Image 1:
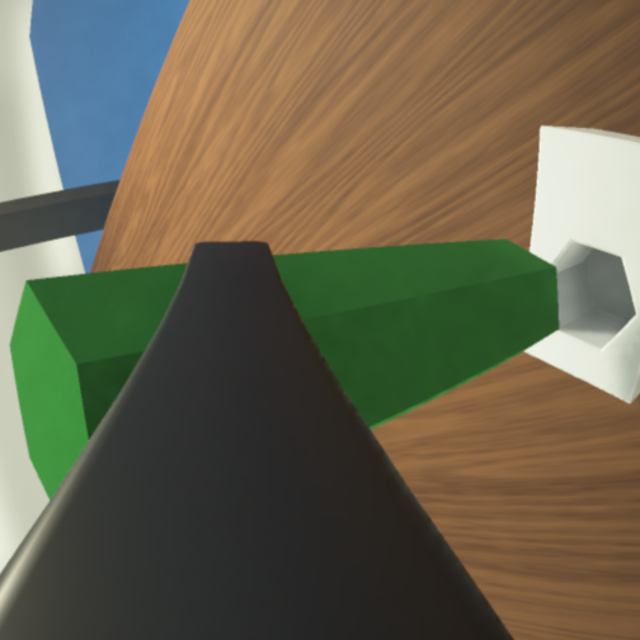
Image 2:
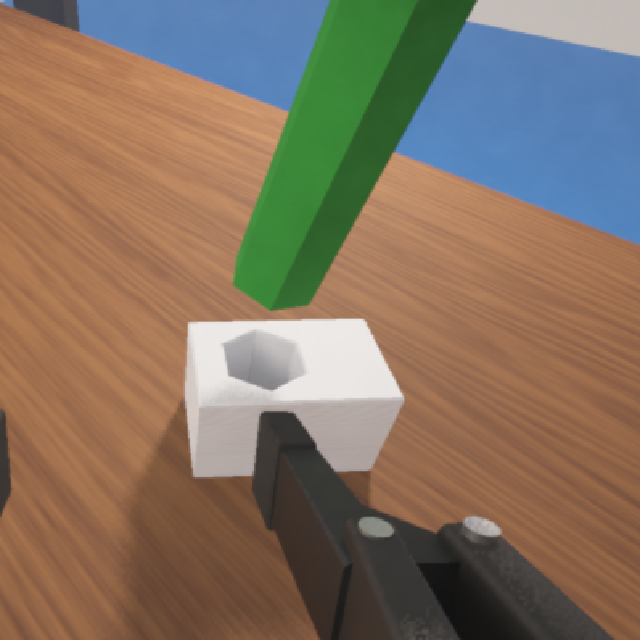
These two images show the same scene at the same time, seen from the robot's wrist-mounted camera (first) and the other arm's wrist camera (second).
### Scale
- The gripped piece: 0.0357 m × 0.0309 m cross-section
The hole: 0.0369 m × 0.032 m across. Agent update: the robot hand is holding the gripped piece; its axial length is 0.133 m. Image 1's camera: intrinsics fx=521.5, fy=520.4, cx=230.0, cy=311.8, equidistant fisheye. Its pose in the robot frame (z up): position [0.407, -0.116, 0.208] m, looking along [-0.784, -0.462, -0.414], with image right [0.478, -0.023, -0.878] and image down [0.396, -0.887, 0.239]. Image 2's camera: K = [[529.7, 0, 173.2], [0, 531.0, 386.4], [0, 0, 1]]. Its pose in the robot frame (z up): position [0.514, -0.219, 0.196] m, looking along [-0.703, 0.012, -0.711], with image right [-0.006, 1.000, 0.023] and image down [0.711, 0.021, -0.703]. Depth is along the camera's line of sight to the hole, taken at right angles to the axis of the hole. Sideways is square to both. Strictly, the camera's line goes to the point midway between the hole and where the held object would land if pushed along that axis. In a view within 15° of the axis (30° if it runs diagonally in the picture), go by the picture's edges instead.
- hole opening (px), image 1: (587, 296)
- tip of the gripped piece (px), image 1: (510, 298)
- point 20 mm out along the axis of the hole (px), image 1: (560, 310)
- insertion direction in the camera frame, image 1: [0.88, -0.24, 0.41]
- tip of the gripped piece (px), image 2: (272, 280)
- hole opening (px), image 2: (263, 358)
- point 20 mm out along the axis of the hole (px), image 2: (270, 320)
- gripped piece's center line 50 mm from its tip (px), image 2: (324, 164)
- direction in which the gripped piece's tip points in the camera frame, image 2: [-0.19, 0.59, 0.78]
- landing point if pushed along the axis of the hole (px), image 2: (261, 337)
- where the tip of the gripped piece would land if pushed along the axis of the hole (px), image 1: (555, 279)
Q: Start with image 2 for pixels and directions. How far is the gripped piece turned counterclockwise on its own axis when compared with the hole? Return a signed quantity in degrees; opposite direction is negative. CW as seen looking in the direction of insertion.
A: -12
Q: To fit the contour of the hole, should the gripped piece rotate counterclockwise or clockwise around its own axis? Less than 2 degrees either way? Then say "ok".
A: counterclockwise
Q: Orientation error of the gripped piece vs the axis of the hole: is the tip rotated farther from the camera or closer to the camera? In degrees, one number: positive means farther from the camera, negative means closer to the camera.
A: 5
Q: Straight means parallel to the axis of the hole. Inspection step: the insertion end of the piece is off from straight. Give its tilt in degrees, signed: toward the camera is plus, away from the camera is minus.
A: -5°
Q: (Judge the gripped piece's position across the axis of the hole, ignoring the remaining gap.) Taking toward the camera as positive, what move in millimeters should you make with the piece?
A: 13.1 mm
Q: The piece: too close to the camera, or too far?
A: Too far
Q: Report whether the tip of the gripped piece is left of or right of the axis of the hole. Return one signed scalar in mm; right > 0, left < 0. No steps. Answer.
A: -2.5
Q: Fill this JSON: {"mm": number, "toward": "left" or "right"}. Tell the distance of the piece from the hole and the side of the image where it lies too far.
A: {"mm": 2.5, "toward": "left"}
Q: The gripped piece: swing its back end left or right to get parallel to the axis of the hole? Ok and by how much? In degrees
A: left, 11 degrees
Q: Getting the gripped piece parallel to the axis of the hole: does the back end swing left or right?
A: left
